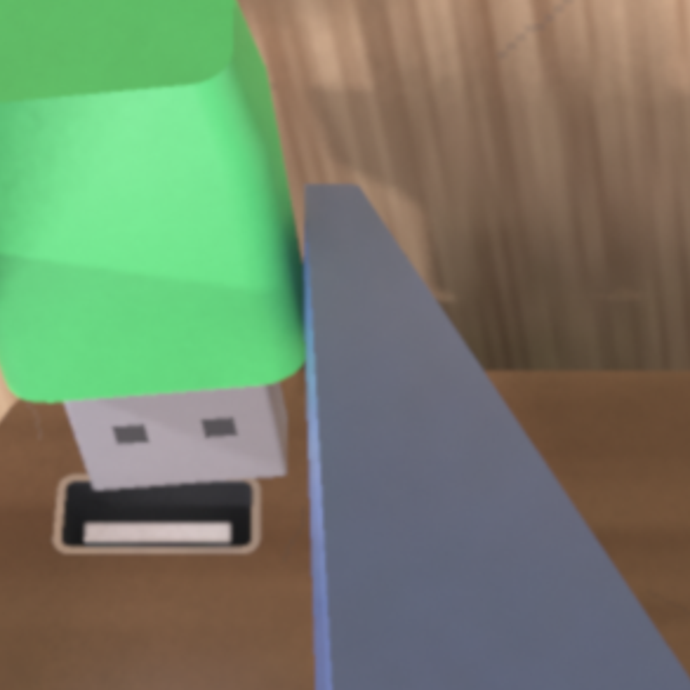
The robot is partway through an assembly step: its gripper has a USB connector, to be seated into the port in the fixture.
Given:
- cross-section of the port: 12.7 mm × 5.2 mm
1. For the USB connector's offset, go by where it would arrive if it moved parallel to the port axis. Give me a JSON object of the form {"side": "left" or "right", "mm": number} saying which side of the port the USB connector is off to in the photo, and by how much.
{"side": "right", "mm": 2.3}
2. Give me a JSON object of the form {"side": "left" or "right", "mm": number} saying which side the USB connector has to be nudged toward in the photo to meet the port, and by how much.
{"side": "left", "mm": 2.3}
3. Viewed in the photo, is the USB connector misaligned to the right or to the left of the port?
Right
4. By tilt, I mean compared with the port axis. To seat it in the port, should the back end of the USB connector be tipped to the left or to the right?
right
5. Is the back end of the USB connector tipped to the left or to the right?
left
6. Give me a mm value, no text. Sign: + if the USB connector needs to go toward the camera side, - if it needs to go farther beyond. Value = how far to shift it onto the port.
-4.1
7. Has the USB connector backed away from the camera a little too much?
No
